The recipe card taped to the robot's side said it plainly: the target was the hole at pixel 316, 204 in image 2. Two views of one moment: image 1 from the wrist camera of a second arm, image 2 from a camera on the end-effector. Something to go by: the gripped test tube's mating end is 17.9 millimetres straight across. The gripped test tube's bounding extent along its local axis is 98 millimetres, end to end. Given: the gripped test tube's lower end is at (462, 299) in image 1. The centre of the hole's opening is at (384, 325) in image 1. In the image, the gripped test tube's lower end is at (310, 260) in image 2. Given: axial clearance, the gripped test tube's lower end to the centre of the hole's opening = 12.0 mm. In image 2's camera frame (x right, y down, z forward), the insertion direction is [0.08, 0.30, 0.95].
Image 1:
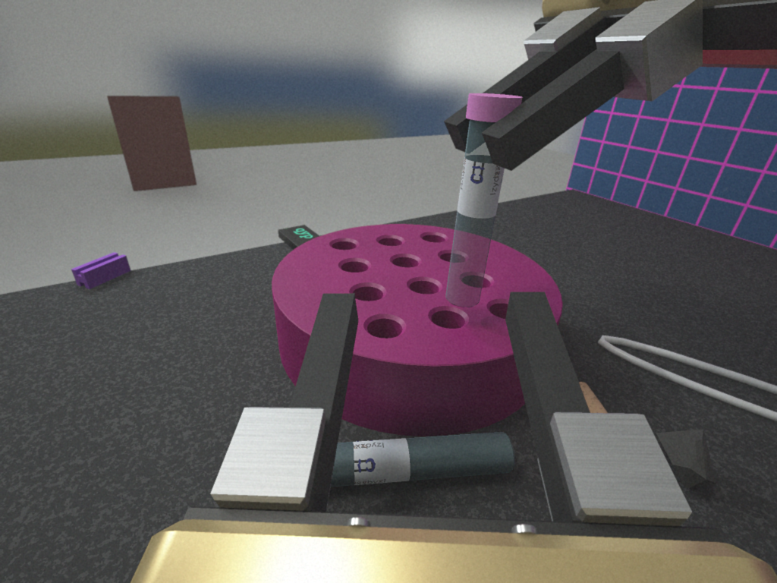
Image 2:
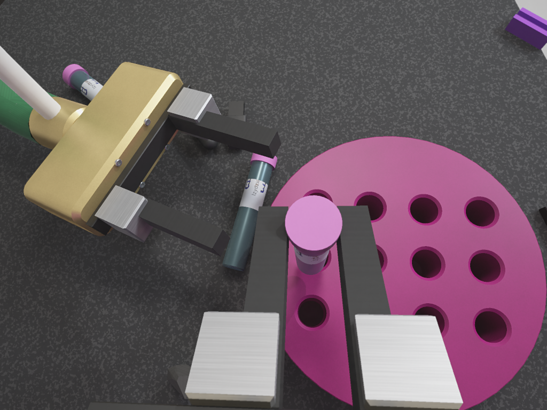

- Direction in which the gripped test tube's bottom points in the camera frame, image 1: [-0.05, 0.86, 0.50]
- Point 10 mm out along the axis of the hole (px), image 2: (317, 199)
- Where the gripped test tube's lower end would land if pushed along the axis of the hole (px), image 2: (310, 263)
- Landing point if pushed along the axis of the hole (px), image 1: (459, 318)
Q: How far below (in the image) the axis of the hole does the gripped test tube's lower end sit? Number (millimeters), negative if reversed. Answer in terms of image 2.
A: 41
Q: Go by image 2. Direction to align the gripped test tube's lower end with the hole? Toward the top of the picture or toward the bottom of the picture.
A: Up
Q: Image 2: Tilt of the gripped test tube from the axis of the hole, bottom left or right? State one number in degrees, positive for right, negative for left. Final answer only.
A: 0
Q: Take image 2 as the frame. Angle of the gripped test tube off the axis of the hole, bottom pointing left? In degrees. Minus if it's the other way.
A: 0
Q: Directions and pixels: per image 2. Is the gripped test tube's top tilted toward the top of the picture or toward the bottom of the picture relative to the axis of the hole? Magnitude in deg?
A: 0°
